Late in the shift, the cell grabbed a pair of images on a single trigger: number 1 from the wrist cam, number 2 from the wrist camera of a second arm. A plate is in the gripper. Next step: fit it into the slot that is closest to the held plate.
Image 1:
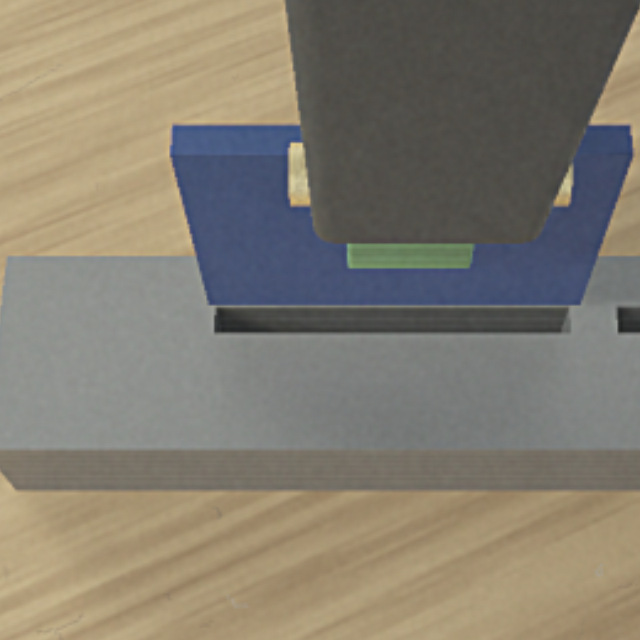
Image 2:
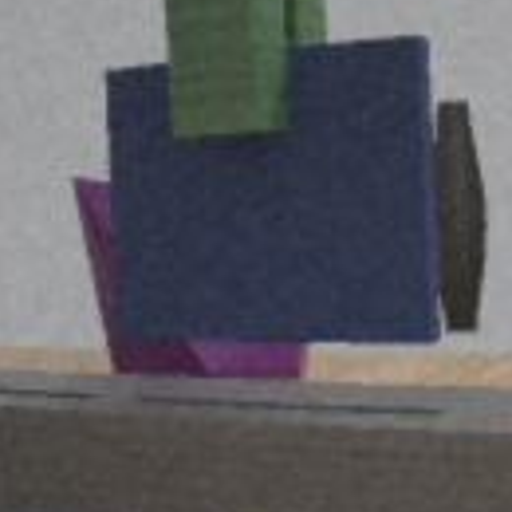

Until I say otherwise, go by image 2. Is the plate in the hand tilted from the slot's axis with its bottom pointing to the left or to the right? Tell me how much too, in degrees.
0°

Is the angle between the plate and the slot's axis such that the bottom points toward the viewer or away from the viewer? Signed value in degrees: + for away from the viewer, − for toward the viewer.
0

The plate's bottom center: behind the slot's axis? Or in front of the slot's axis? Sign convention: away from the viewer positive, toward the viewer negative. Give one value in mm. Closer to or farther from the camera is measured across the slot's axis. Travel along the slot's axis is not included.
0.1
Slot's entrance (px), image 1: (392, 320)
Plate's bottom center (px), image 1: (394, 292)
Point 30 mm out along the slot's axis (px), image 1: (397, 211)
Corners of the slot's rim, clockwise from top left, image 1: (215, 306), (569, 306), (571, 334), (213, 334)
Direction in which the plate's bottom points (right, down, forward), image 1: [0.00, 0.44, 0.90]
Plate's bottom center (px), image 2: (269, 340)
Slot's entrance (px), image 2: (273, 405)
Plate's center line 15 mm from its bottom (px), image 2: (263, 224)
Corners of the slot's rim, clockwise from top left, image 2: (122, 401), (138, 395), (446, 409), (434, 416)
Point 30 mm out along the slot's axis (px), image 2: (261, 174)
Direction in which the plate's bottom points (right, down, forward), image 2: [0.04, 0.99, 0.11]
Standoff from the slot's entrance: 8.6 mm
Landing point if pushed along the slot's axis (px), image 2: (273, 405)
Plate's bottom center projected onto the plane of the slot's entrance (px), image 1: (393, 320)

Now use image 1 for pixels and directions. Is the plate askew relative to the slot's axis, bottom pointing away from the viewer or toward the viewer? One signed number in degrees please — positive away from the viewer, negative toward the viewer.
0
